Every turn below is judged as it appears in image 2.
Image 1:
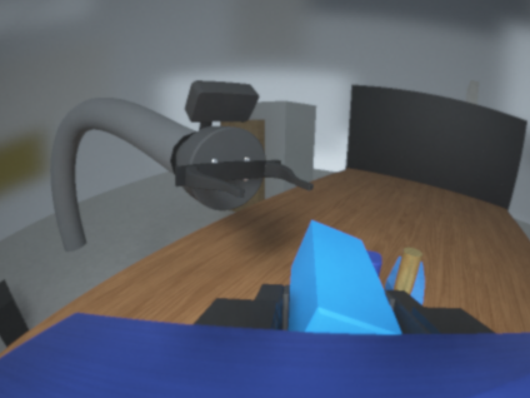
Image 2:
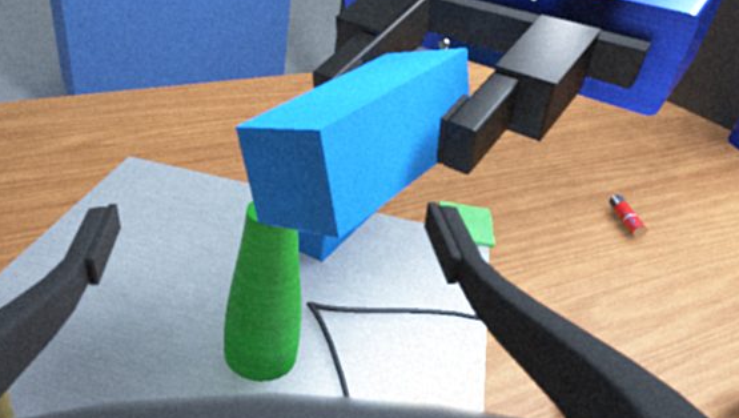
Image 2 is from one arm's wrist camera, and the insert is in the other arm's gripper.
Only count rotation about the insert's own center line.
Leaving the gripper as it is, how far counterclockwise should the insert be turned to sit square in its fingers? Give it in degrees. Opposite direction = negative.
-19
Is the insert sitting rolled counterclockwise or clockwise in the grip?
Counterclockwise
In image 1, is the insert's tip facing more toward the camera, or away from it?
Away
